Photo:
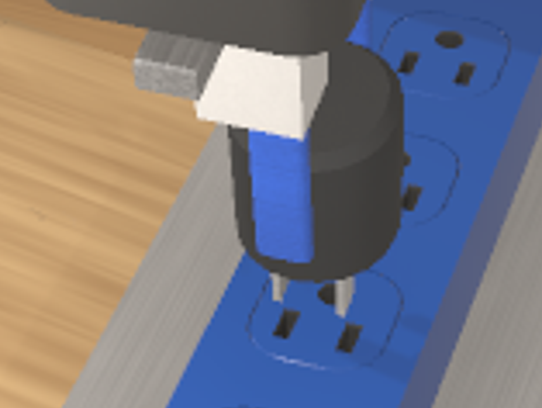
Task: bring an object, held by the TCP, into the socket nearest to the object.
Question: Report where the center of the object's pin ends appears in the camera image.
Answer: (321, 277)
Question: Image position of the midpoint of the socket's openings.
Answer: (325, 313)
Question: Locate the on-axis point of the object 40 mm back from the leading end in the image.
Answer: (316, 134)
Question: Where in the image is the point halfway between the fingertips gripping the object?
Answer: (315, 181)
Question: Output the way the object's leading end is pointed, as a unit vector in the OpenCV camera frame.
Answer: [0.06, 0.57, 0.82]
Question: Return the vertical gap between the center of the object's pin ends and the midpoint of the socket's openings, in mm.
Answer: 9.3 mm
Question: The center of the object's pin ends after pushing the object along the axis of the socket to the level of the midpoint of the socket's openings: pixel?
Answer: (320, 312)
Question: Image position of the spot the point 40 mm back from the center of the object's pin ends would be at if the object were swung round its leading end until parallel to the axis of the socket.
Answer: (326, 111)
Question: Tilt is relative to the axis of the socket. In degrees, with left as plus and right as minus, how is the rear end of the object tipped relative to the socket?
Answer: +2°
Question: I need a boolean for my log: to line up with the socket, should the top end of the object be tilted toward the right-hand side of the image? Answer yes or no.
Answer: yes
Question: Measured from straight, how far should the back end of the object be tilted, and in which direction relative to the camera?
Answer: 9°, away from the camera
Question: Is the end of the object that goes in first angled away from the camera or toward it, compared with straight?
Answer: away
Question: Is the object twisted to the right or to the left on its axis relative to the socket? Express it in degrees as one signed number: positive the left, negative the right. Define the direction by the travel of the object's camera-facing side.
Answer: 0
